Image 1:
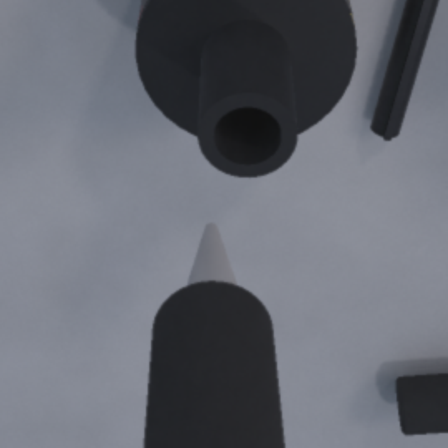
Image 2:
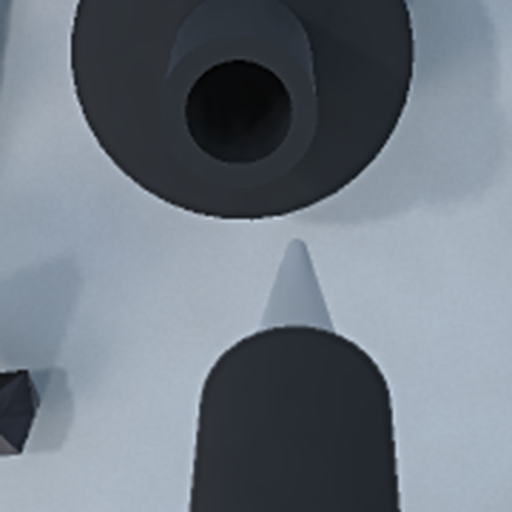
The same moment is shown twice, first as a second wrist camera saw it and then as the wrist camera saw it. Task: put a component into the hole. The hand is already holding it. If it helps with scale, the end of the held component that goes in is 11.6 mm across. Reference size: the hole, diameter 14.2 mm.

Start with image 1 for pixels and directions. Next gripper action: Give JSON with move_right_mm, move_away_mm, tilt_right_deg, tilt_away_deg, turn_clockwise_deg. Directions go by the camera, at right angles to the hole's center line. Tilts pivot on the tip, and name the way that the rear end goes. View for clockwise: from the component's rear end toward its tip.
{"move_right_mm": 6.9, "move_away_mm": 6.0, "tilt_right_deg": -1, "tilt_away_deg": 9, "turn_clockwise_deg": 0}
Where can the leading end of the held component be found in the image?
(211, 228)
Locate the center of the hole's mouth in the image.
(247, 136)
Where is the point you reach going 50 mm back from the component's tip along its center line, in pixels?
(213, 400)
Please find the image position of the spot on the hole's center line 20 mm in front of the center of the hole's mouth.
(249, 191)
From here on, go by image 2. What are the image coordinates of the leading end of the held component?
(296, 248)
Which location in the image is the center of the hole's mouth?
(238, 112)
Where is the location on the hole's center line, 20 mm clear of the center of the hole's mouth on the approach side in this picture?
(236, 151)
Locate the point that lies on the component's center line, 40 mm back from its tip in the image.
(295, 448)
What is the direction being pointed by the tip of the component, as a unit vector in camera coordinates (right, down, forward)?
[0.02, -0.36, 0.93]
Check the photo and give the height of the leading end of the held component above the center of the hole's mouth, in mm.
40.0 mm
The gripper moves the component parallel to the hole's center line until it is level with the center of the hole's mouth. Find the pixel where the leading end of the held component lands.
(291, 155)
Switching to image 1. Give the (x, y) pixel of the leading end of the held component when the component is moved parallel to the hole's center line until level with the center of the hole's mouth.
(214, 111)
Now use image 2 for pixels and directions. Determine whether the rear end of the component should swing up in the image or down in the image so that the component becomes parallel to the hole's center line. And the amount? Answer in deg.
up, 9°
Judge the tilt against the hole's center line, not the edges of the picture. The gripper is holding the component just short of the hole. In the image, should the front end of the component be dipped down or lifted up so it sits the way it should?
down
